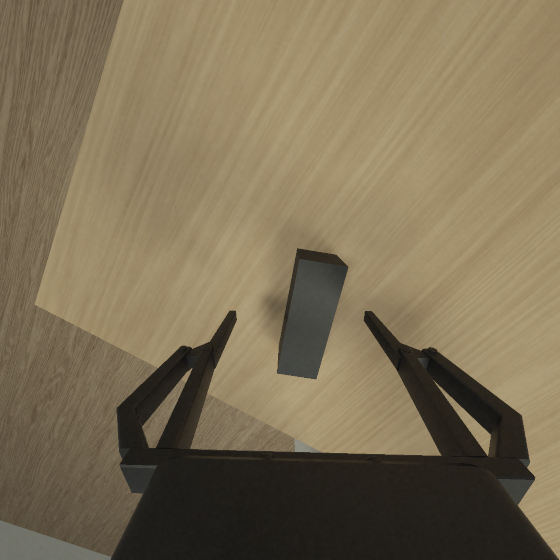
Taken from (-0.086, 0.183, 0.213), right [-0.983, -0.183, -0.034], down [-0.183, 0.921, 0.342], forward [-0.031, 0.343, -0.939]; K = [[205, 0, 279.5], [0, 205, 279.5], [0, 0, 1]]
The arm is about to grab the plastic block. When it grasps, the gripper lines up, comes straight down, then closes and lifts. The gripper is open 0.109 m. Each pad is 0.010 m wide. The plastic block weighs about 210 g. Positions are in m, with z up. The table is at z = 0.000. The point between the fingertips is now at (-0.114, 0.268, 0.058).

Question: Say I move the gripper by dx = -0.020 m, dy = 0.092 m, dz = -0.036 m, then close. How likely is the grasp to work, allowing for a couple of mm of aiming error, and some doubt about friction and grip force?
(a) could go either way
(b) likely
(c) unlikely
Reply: c

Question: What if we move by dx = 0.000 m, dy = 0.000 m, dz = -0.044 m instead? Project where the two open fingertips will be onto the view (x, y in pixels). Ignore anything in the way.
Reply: (246, 294) and (349, 294)

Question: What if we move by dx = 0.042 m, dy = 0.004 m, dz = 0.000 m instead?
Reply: (187, 311) and (314, 311)

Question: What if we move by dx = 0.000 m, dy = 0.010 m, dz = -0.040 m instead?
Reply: (244, 304) and (347, 304)

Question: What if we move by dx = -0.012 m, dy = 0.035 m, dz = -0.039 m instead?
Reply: (252, 327) and (352, 327)
